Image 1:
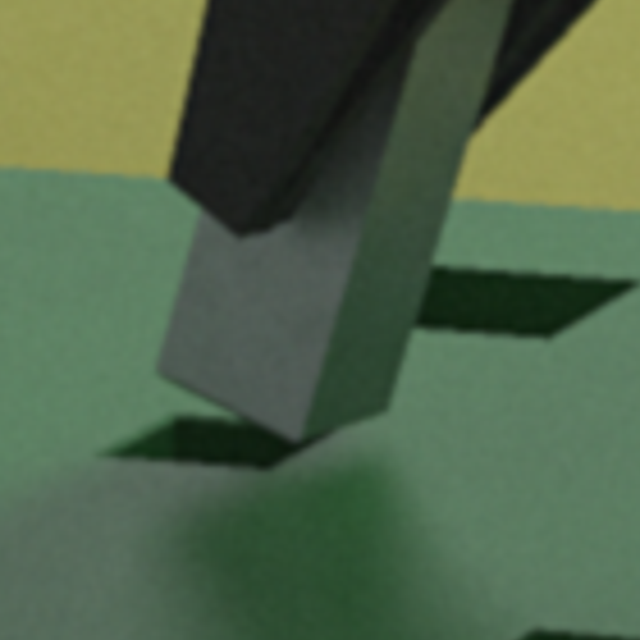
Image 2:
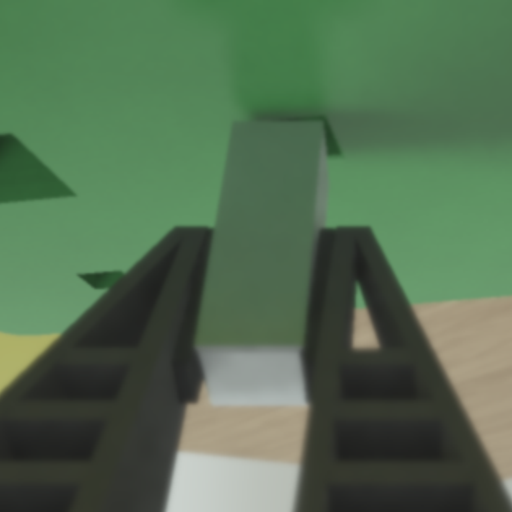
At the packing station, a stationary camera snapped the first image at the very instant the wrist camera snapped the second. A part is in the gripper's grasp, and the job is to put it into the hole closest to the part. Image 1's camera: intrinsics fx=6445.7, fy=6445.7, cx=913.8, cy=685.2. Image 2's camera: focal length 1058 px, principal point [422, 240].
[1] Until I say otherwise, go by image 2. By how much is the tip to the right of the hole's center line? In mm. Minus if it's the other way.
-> -1

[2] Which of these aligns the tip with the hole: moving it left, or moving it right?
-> right

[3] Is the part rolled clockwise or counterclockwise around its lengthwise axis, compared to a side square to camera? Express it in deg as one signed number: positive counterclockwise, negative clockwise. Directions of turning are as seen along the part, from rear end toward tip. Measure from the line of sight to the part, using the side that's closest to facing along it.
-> 11

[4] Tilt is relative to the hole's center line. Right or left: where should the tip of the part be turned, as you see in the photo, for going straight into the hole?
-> left

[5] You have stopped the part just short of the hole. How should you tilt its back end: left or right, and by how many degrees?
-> Right, 4°

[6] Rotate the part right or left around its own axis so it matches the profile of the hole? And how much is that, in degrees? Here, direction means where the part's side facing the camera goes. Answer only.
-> 8 degrees left

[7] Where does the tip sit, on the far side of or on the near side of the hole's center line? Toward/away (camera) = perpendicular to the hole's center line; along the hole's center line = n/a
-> near side

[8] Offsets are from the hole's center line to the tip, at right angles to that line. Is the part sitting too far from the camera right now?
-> No

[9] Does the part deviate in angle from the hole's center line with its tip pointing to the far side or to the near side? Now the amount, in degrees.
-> 18 degrees to the far side

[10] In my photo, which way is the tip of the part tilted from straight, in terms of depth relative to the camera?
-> Away from the camera
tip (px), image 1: [270, 397]
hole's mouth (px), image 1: [219, 441]
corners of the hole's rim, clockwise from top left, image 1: [99, 455], [174, 414], [336, 427], [266, 469]
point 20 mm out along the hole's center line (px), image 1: [208, 57]
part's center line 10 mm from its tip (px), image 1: [322, 219]
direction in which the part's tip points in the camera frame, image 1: [-0.30, 0.88, 0.36]
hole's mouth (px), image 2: [290, 142]
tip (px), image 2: [282, 151]
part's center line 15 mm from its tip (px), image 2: [268, 265]
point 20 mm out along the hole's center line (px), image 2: [289, 323]
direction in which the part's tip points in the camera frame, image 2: [0.00, -0.76, 0.65]
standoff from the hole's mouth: 3 mm
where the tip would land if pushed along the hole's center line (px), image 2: [282, 129]
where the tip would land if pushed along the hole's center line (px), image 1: [271, 445]

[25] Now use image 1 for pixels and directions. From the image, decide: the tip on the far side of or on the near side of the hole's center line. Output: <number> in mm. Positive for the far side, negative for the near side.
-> -1
